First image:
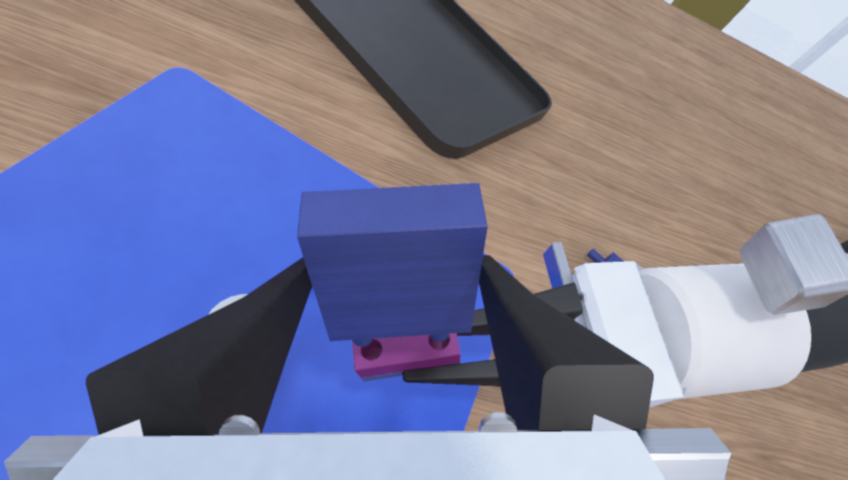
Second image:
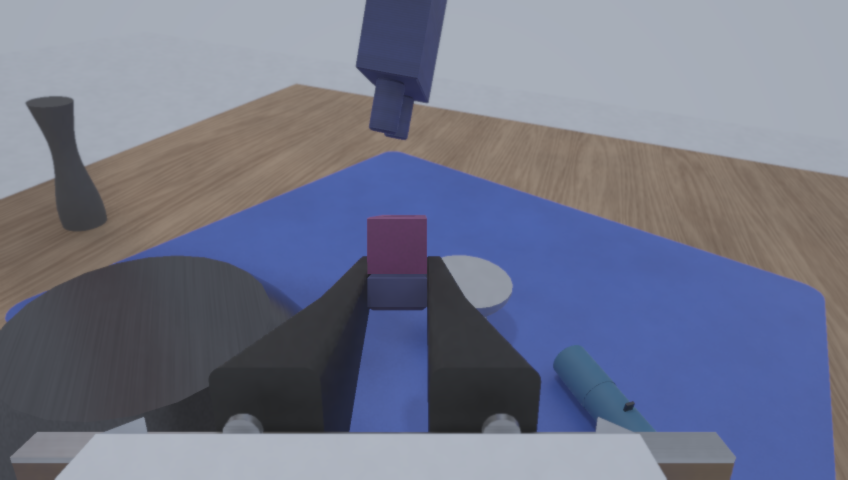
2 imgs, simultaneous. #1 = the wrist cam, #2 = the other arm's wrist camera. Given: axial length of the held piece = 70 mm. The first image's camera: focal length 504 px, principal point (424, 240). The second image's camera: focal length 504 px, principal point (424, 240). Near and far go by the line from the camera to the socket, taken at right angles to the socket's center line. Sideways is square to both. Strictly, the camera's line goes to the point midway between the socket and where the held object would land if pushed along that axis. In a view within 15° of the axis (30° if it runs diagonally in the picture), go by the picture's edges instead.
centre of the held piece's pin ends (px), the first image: (401, 335)
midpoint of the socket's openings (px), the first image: (405, 344)
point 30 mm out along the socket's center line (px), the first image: (396, 321)
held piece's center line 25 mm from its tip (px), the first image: (398, 299)
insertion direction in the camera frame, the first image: [0.06, 0.45, 0.89]
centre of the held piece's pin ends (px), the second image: (389, 135)
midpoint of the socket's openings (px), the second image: (400, 216)
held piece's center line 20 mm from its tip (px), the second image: (401, 65)
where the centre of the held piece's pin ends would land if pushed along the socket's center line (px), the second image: (389, 216)
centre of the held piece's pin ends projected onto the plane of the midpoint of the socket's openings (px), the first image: (407, 351)

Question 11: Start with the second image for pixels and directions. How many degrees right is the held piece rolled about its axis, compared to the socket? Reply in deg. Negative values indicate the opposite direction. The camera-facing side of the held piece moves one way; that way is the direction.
-3

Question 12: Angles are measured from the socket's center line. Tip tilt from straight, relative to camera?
6° away from the camera.

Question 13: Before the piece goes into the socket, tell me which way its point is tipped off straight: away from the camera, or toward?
Away

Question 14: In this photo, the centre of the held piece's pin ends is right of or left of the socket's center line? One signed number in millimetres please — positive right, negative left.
-3

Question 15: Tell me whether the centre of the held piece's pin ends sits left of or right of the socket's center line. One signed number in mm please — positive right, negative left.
-3

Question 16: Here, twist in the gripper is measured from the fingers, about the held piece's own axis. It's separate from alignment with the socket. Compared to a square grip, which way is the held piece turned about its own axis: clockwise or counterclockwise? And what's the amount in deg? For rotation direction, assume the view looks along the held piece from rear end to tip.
3° counterclockwise

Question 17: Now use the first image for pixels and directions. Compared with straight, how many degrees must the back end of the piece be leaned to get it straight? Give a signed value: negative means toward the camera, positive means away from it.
-9°

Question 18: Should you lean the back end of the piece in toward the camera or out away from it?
toward
